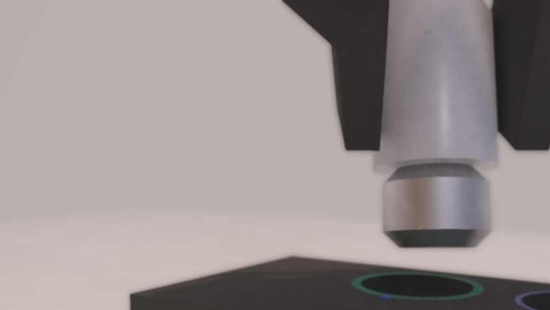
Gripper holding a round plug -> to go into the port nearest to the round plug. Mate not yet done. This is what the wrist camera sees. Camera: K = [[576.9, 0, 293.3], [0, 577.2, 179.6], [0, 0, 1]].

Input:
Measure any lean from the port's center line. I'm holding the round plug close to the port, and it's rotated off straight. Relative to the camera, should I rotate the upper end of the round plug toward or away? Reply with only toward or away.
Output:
toward

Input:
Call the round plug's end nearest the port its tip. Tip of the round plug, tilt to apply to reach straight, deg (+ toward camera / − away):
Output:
-9°

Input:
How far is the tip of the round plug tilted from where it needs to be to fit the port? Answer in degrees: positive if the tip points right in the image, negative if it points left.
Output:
+2°

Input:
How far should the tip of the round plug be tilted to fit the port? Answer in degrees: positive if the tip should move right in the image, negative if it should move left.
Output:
-2°

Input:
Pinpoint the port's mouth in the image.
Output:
(416,284)

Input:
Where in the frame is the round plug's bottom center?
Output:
(436,248)

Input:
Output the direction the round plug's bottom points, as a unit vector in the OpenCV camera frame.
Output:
[0.00, 0.99, -0.14]

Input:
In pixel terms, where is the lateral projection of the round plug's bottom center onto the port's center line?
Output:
(416,247)

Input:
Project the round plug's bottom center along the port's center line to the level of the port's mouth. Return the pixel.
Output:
(436,285)
